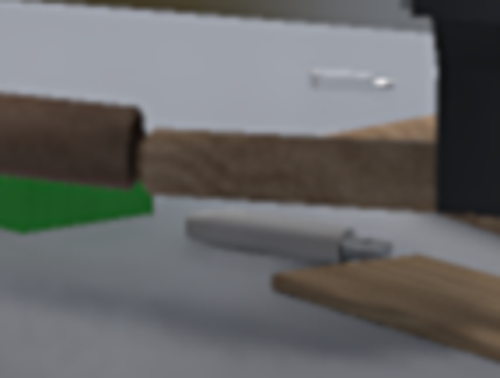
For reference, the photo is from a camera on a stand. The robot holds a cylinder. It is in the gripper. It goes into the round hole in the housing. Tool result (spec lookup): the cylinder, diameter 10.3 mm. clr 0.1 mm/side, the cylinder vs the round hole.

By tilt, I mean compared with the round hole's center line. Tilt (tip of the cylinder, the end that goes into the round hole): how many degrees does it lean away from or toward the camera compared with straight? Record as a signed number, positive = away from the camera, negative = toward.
6°
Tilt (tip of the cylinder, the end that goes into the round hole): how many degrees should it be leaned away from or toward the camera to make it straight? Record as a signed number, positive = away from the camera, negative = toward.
-6°
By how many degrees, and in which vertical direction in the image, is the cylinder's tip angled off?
3° down
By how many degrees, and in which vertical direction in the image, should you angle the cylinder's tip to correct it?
3° up
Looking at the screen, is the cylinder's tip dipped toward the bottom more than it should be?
Yes
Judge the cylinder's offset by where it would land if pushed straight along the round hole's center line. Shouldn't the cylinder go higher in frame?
Yes
